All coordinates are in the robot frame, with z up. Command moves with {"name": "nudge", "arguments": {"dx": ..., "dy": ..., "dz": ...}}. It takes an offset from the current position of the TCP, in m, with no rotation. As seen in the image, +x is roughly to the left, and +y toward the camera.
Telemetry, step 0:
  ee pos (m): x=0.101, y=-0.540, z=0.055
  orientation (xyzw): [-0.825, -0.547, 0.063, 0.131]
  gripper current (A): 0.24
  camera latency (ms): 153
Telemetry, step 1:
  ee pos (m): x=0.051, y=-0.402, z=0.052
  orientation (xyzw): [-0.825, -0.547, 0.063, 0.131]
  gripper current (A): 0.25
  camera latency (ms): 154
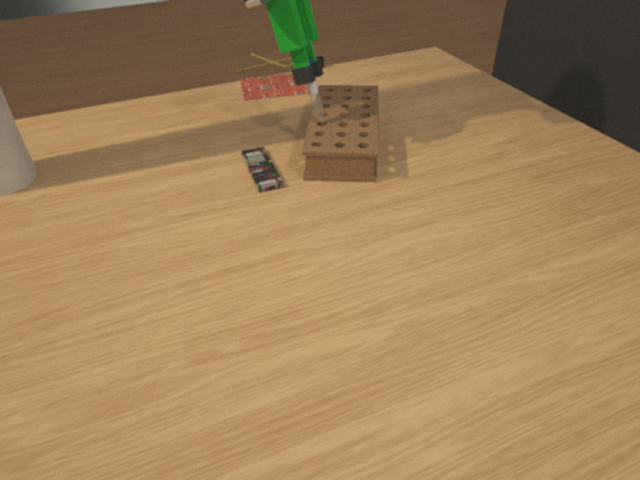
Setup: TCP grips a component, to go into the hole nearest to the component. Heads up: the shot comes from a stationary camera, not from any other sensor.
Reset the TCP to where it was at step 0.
{"name": "nudge", "arguments": {"dx": 0.050, "dy": -0.138, "dz": 0.003}}
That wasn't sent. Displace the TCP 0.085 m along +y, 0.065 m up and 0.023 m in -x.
{"name": "nudge", "arguments": {"dx": -0.023, "dy": 0.085, "dz": 0.065}}
